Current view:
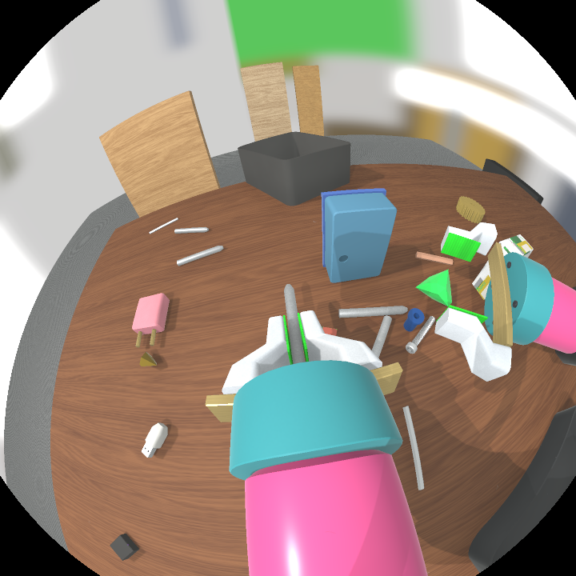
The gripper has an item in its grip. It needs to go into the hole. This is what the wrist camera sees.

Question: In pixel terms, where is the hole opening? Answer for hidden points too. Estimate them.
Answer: [343, 258]
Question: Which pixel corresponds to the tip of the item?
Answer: [288, 285]
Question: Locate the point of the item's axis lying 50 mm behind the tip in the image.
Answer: [297, 351]
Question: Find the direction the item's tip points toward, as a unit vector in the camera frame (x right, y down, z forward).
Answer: [-0.11, -0.78, 0.61]
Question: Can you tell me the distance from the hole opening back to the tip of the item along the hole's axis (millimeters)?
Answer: 20.7 mm
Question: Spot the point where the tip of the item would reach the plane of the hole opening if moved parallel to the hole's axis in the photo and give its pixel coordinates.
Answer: [285, 264]
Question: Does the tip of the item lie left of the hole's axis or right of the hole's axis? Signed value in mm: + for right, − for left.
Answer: -45.4
